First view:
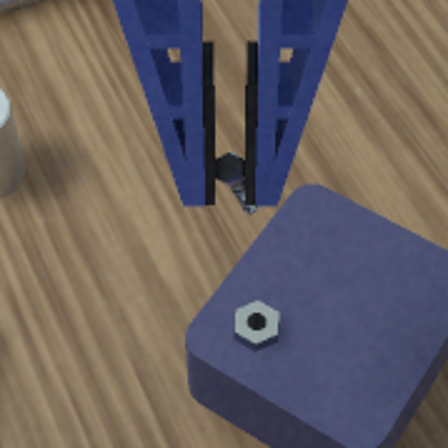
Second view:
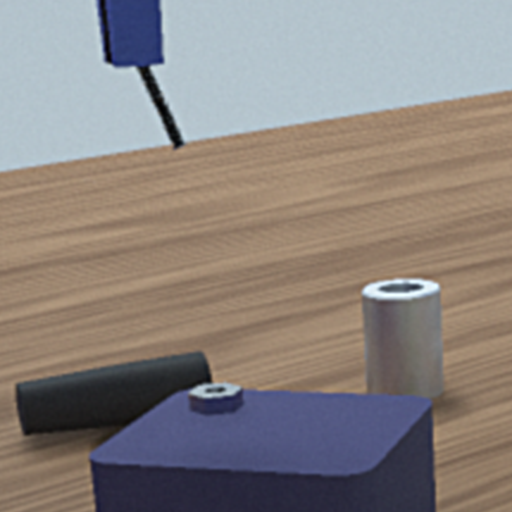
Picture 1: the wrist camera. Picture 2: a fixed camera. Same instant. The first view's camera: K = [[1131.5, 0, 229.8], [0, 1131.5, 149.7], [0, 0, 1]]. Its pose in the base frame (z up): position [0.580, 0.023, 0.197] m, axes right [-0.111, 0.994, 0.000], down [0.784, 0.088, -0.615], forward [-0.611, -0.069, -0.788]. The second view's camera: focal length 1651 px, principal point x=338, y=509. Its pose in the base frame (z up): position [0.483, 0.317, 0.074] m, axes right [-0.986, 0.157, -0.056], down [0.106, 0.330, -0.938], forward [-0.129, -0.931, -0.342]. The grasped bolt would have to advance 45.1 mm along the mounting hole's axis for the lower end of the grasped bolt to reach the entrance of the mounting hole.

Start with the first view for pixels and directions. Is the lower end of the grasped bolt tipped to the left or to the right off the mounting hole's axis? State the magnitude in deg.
Right, 9.2 degrees

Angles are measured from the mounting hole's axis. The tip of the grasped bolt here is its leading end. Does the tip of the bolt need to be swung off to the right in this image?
No.

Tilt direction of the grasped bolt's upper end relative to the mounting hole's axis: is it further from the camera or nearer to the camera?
Nearer

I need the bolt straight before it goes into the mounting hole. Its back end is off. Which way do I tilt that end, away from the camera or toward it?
Away from the camera.

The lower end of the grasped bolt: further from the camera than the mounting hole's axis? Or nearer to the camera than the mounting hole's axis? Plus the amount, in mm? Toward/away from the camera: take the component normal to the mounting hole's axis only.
Nearer, 2.4 mm
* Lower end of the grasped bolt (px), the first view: x=250, y=206
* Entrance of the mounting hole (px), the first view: x=256, y=321
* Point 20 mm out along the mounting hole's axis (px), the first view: x=258, y=270
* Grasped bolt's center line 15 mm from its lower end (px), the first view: x=236, y=180
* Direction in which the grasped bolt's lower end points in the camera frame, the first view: [0.17, 0.32, 0.93]
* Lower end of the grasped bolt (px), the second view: x=180, y=147
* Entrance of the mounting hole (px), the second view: x=215, y=390
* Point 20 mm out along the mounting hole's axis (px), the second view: x=206, y=285
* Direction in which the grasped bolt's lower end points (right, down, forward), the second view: [0.41, 0.88, 0.23]
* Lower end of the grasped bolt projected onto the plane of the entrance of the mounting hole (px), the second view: x=201, y=389
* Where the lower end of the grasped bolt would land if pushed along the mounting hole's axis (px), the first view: x=247, y=331
